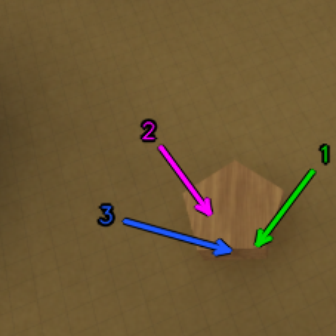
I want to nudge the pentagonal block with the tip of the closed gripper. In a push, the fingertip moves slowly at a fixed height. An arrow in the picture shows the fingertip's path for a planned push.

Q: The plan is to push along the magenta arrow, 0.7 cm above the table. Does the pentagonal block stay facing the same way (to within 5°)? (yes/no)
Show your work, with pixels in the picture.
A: The push goes from (161, 147) to (209, 212).
In the picture, it goes mostly down.
The center of mass is at (235, 213).
The push's line passes left of the center of mass.
Pushing down, left of the center of mass, turns it counterclockwise.
Answer: no
